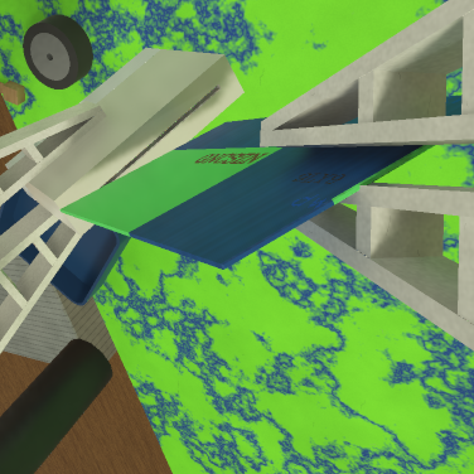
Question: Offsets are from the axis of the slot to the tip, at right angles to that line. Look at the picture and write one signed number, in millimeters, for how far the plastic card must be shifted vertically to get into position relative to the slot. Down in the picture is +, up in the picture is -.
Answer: -6 mm
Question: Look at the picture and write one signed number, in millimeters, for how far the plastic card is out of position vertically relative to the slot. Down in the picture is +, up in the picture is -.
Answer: +6 mm
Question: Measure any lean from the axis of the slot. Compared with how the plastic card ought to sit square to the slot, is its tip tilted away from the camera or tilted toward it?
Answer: Away from the camera
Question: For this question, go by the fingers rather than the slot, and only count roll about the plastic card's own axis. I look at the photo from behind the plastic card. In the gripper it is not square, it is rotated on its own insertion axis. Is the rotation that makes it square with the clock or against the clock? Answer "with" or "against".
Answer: with
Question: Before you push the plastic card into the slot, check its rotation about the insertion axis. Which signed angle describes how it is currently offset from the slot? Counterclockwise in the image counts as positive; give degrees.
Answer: -14°
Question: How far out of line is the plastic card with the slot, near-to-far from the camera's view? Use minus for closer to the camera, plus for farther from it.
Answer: -7 mm
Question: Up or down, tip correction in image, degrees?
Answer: Up 8°
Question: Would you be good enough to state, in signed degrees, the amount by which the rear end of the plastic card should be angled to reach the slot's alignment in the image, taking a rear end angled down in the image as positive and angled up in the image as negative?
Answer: +8°
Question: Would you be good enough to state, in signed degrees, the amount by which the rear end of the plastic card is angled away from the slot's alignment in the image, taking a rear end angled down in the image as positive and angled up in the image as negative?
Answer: -8°
